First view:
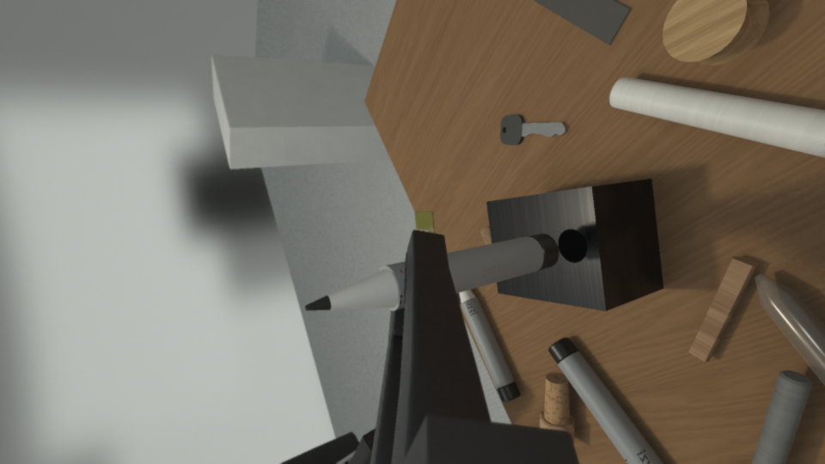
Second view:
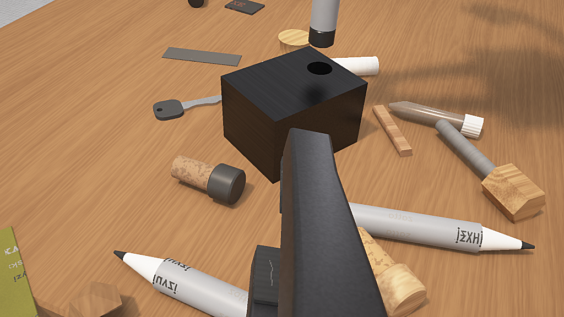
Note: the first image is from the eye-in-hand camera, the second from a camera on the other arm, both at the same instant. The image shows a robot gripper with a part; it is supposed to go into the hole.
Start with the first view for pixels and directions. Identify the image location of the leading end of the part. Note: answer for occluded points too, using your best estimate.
(545, 250)
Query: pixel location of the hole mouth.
(572, 245)
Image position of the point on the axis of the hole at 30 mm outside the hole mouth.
(525, 257)
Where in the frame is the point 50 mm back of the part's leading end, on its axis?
(457, 271)
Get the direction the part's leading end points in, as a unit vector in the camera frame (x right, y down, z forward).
[0.84, -0.14, 0.52]
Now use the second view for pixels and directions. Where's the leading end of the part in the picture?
(320, 43)
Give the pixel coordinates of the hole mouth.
(319, 68)
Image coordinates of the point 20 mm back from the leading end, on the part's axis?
(325, 10)
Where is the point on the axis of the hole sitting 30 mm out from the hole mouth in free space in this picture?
(324, 22)
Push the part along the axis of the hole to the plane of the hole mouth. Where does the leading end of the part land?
(318, 67)
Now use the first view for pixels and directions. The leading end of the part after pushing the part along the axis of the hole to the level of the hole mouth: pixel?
(571, 244)
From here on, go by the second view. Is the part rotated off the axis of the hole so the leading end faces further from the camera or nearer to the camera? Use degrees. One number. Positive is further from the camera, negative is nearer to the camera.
-1.9
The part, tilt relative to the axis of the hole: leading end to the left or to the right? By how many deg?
left, 1.4°
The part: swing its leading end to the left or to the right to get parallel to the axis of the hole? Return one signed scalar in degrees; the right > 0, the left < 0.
+1.4
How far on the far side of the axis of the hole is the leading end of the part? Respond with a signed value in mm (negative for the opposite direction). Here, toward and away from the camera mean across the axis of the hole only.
0
